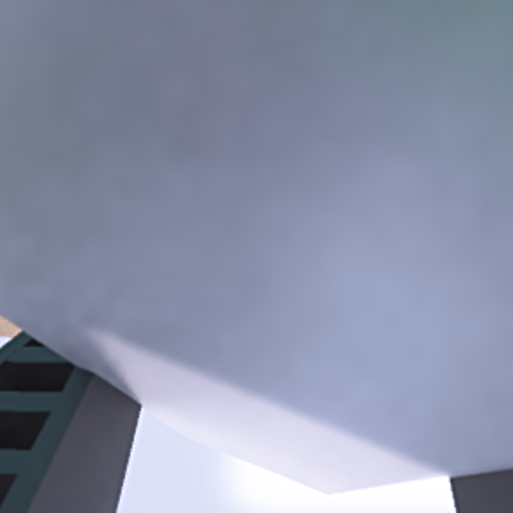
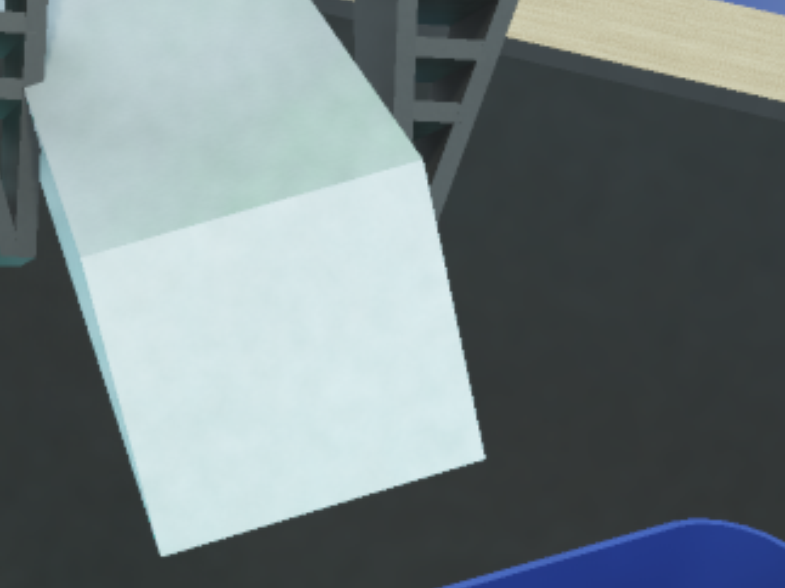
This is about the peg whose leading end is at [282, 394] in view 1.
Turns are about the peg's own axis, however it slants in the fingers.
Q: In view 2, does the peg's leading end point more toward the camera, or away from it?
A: Toward
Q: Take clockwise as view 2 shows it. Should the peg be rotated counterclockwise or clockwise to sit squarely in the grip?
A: Clockwise
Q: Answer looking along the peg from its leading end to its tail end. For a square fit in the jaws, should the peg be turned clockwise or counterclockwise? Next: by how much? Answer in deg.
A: Clockwise, 20°
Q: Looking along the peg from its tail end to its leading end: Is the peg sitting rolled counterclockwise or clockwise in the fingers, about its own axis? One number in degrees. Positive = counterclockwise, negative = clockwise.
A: -20
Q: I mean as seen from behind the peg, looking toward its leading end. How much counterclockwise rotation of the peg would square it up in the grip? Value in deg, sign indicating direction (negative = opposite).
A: 20
